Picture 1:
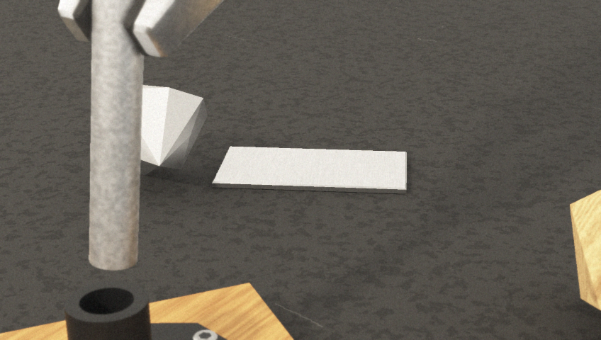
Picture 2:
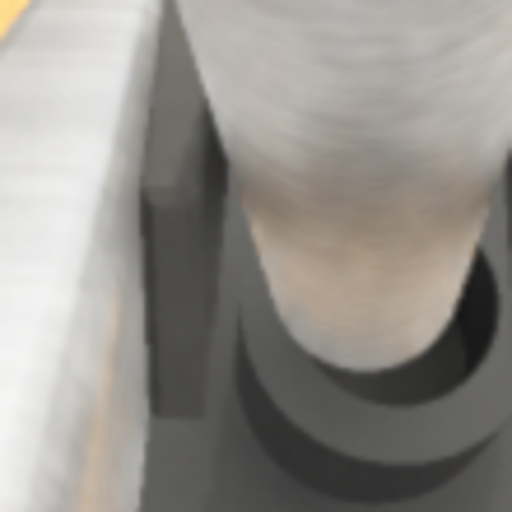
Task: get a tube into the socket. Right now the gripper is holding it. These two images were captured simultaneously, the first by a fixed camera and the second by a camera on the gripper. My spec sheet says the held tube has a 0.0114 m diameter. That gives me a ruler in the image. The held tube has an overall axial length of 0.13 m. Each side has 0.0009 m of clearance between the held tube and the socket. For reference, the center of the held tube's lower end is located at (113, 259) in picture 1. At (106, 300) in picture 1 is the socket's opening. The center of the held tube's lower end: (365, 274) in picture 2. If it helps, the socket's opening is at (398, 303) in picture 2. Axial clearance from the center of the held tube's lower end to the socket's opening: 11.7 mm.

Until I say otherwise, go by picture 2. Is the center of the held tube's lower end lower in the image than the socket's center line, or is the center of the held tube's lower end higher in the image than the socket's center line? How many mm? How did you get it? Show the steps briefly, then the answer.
Tip at (365, 274), socket at (398, 303)
Gap along the axis ≈ 11.7 mm
Pushed straight in, it lands at (353, 308)
Its miss has a component of 4.8 px down in the image
Scale that way ≈ 15.42 px/mm
Offset = 4.8 / 15.42 = 0.3 mm
Answer: 0.3 mm lower
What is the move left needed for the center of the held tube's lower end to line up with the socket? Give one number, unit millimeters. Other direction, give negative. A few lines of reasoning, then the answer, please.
Tip at (365, 274), socket at (398, 303)
Gap along the axis ≈ 11.7 mm
Pushed straight in, it lands at (353, 308)
Its miss has a component of 44.7 px left
Scale that way ≈ 15.44 px/mm
Offset = 44.7 / 15.44 = 2.9 mm
Answer: -2.9
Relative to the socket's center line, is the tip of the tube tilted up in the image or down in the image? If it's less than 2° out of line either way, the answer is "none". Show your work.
Tip at (365, 274)
50 mm back along its center line: (366, 146)
If it were straight, that would be at (439, 55)
The difference has a component of 91.0 px down in the image
At about 23.07 px/mm, that's 91.0 / 23.07 = 3.9 mm
Its top leans asin(3.9 / 50) = 4° that way, so its tip points up in the image
Answer: Up
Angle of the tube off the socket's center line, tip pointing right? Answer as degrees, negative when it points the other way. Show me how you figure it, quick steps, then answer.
Tip at (365, 274)
50 mm back along its center line: (366, 146)
If it were straight, that would be at (439, 55)
The difference has a component of 73.1 px left
At about 23.68 px/mm, that's 73.1 / 23.68 = 3.1 mm
Its top leans asin(3.1 / 50) = 4° that way, so its tip points right
Answer: 4
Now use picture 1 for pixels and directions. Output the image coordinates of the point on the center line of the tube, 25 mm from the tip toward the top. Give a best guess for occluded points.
(115, 161)
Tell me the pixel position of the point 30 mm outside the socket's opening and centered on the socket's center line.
(96, 187)
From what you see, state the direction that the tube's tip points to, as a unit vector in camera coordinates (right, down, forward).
[-0.08, 0.94, 0.33]
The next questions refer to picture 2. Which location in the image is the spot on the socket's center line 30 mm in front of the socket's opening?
(440, 206)
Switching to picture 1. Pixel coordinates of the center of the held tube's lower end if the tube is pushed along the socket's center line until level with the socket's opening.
(117, 302)
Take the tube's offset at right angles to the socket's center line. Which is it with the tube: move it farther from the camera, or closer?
Move it farther from the camera, 1.6 mm.
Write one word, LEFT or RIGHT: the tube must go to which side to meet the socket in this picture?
LEFT
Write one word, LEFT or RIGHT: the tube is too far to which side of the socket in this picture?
RIGHT
